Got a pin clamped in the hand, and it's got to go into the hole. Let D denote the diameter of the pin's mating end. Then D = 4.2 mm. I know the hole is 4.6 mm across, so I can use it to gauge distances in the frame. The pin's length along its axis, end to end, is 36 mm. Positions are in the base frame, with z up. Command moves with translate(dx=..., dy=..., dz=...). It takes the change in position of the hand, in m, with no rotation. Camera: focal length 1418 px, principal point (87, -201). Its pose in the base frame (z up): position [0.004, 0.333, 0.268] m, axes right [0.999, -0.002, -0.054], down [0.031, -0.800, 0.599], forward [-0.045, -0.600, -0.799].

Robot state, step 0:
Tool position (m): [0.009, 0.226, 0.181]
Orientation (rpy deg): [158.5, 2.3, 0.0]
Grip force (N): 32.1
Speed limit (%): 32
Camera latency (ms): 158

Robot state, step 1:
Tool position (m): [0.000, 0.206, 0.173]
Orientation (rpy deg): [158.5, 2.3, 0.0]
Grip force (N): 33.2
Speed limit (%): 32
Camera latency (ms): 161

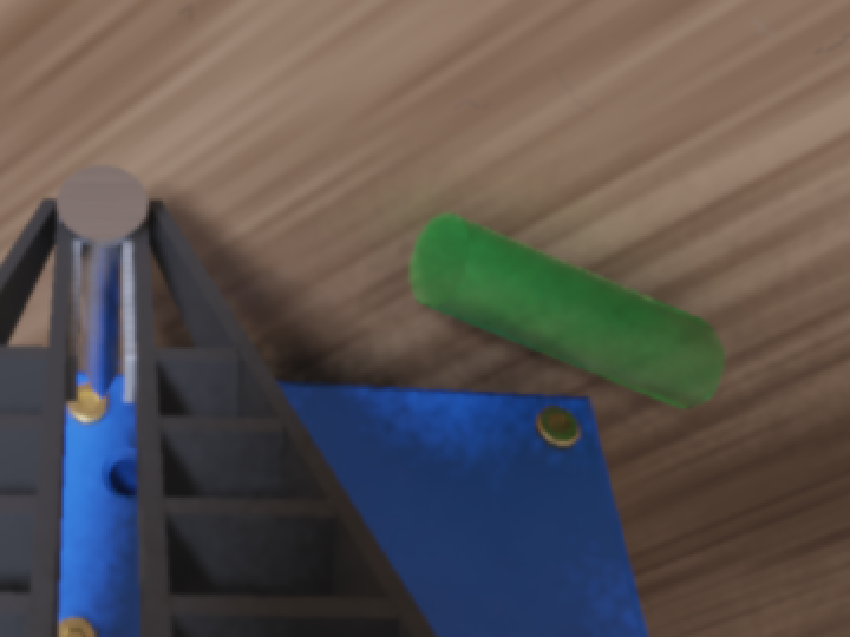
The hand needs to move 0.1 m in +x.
translate(dx=0.100, dy=0.000, dz=0.000)

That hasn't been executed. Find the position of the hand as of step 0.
[0.009, 0.226, 0.181]

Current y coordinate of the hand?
0.206 m

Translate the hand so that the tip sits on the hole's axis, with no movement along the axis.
translate(dx=0.003, dy=0.000, dz=0.003)
